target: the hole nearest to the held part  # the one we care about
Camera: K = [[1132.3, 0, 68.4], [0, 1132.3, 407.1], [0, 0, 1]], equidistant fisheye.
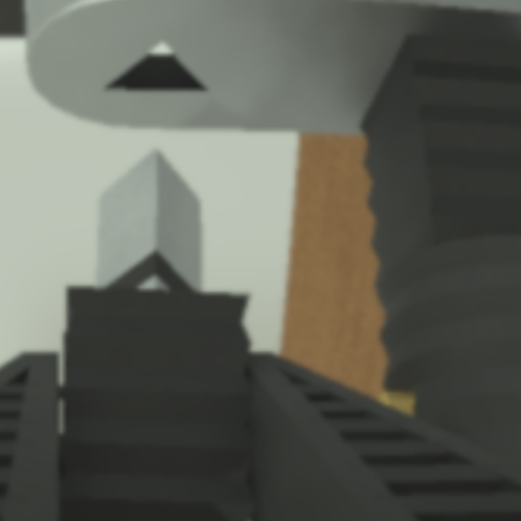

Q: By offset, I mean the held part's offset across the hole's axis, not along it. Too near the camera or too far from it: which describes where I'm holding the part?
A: Too far from it.

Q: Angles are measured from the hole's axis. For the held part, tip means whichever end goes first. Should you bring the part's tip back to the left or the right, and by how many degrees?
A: The left, 2°

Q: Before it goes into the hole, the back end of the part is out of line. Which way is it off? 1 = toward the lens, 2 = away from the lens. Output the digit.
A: 1

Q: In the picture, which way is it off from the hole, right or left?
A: left

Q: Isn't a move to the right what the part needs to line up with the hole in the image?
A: Yes

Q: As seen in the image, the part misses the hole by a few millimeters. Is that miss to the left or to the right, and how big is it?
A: To the left, 1.1 mm
